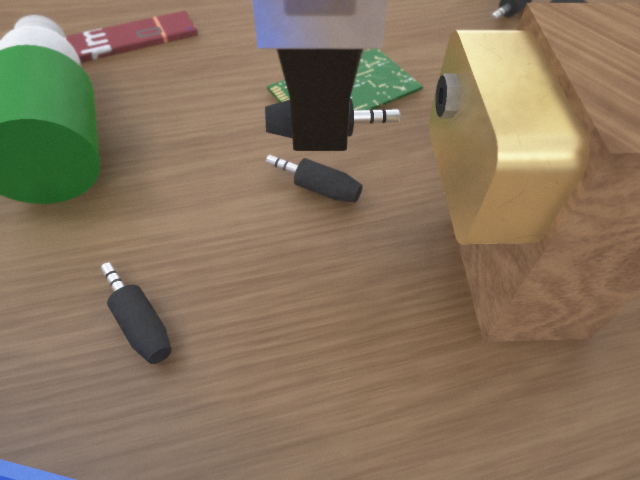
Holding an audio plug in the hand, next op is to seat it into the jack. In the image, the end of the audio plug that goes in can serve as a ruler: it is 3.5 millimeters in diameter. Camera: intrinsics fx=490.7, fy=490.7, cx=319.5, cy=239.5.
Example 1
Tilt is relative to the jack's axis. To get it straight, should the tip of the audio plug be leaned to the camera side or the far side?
Lean it 6° to the camera side.

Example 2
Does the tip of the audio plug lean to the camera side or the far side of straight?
It leans to the far side, by 6°.

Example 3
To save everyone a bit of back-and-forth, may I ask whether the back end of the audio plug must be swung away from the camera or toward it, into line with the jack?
Away

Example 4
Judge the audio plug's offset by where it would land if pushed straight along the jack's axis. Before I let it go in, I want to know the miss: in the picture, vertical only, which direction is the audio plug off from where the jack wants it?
Down

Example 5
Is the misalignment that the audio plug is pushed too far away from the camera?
Yes
